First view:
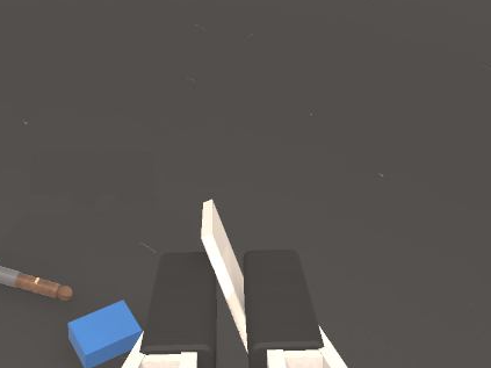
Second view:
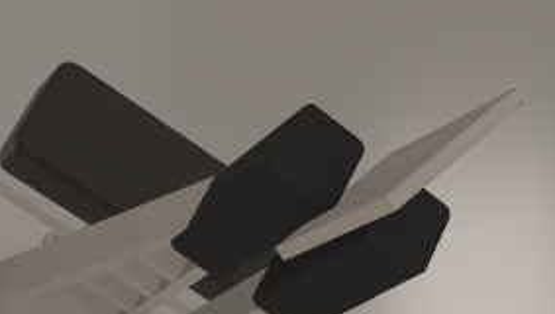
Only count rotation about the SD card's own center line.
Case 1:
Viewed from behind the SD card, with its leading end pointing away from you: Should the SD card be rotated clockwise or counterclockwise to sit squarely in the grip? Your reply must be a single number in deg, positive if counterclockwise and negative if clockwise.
-20

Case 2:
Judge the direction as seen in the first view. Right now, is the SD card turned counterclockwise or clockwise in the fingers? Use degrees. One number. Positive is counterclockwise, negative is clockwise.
20
